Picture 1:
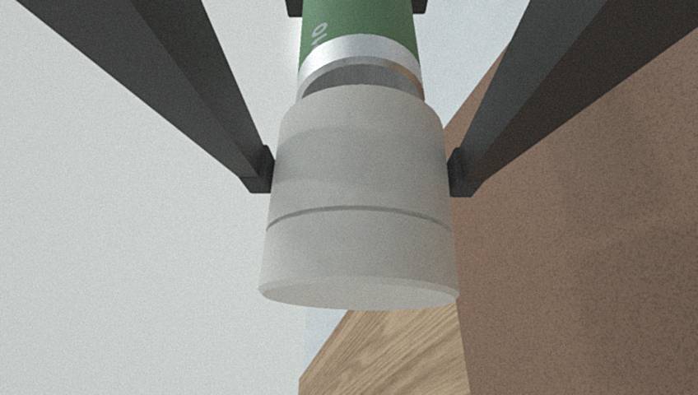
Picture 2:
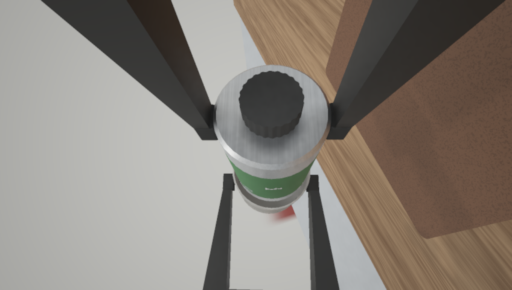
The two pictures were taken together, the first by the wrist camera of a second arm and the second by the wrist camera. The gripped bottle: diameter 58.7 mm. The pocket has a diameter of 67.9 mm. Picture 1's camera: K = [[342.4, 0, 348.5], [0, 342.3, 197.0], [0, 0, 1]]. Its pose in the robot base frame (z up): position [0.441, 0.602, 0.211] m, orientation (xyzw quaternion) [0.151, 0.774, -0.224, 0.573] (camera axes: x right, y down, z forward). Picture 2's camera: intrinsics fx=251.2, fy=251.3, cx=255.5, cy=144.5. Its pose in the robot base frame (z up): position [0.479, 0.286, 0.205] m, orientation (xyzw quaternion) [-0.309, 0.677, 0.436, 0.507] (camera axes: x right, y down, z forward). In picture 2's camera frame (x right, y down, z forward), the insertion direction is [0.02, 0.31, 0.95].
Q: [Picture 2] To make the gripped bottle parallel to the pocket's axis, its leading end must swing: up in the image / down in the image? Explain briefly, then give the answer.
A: Leading end at [271, 166]
50 mm back along its center line: [271, 145]
If it were straight, that would be at [274, 149]
The difference has a component of 3.6 px up in the image
At about 1.44 px/mm, that's 3.6 / 1.44 = 2.5 mm
Its tail end leans asin(2.5 / 50) = 3° that way, so its leading end points down in the image
Final answer: up
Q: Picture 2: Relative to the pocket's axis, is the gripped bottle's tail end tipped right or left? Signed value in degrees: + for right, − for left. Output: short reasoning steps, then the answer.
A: Leading end at [271, 166]
50 mm back along its center line: [271, 145]
If it were straight, that would be at [274, 149]
The difference has a component of 3.1 px left
At about 1.51 px/mm, that's 3.1 / 1.51 = 2.1 mm
Its tail end leans asin(2.1 / 50) = 2° that way, so its leading end points right
Final answer: -2
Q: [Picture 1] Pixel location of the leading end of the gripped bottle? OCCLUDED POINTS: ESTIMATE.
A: [360, 111]
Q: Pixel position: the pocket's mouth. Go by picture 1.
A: [360, 141]
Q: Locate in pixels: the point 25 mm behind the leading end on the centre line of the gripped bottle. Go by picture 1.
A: [358, 72]
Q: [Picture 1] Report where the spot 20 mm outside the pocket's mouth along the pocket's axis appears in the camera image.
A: [361, 104]
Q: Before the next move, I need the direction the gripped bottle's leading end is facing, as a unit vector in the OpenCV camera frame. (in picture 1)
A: [0.01, 0.89, -0.45]
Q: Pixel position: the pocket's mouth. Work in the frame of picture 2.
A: [271, 169]
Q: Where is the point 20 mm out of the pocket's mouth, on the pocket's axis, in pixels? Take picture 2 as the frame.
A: [272, 164]
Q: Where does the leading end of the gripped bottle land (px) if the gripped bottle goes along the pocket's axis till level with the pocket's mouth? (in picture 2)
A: [270, 170]
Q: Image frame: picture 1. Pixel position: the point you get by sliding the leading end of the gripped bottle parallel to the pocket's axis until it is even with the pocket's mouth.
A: [359, 140]
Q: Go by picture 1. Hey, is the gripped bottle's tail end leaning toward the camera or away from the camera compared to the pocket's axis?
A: away
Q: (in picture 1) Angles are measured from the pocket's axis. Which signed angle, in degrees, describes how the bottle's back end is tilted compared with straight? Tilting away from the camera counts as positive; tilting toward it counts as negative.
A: +3°
